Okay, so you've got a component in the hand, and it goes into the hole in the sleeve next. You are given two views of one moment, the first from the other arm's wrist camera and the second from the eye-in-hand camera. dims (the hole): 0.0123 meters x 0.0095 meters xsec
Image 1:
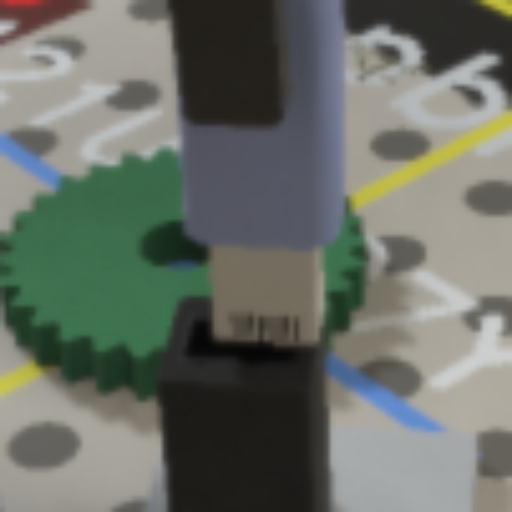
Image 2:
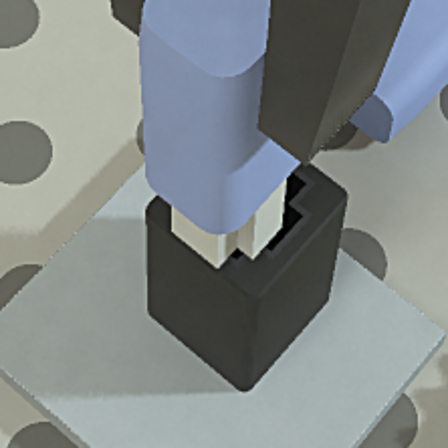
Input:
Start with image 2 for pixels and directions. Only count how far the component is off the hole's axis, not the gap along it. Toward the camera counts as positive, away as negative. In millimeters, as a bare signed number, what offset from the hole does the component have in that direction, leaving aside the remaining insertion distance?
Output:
3

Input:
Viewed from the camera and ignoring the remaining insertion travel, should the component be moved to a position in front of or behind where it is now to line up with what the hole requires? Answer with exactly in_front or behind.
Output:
behind

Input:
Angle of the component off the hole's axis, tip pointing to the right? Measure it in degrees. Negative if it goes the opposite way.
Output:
1

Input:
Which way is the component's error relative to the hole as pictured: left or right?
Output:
Left

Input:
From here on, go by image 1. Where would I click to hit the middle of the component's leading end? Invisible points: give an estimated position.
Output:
(269, 325)

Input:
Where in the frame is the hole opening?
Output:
(241, 340)

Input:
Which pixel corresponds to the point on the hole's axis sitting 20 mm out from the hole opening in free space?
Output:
(232, 195)

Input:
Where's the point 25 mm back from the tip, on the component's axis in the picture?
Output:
(263, 141)

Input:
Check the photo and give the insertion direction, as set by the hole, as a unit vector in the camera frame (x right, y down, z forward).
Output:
[0.04, 0.87, 0.50]

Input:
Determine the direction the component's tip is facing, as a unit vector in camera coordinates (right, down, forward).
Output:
[0.03, 0.86, 0.50]

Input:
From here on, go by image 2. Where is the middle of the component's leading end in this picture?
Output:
(228, 213)

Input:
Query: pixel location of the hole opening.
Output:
(247, 201)

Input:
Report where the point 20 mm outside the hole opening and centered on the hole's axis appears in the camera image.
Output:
(254, 120)

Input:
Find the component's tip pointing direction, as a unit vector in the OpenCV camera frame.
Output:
[0.01, 0.55, 0.83]

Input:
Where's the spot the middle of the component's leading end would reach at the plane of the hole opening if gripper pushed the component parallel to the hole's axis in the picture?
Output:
(228, 222)

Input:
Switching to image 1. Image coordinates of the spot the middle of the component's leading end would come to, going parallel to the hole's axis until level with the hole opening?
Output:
(270, 341)
